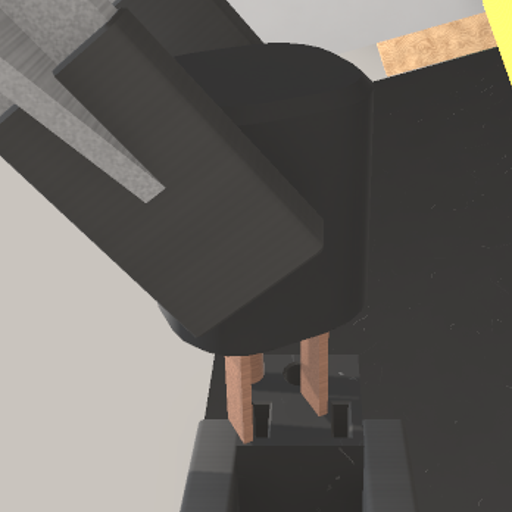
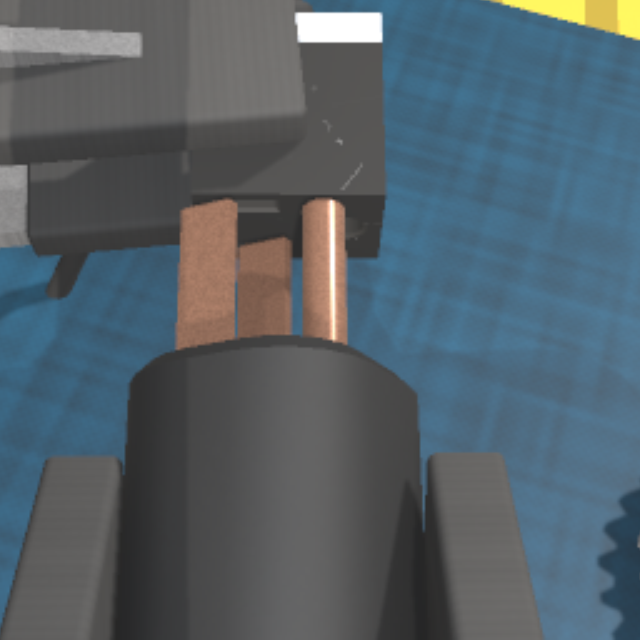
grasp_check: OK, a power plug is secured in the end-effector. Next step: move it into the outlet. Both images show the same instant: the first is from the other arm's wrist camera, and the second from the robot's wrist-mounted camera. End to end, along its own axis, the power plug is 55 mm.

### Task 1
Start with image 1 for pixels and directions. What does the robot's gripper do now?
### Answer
Roll the power plug 28° clockwise, as seen from its rear end. Shift the power plug 6.0 mm right and 1.0 mm away from the camera. Then push it straight in.
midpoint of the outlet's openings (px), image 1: [301, 396]
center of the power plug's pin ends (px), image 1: [264, 397]
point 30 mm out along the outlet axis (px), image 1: [299, 237]
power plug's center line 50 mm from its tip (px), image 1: [255, 107]
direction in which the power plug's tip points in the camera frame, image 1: [0.00, 0.91, 0.42]
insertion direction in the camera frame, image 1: [0.00, 0.90, 0.43]
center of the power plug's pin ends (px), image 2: [277, 215]
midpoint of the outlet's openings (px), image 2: [289, 228]
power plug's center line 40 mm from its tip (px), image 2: [275, 589]
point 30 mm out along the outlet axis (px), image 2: [286, 490]
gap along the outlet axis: 0.9 mm
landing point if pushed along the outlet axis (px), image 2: [277, 207]
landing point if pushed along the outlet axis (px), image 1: [264, 402]
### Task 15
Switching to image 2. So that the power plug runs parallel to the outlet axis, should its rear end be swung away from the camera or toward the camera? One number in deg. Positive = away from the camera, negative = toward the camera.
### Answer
0
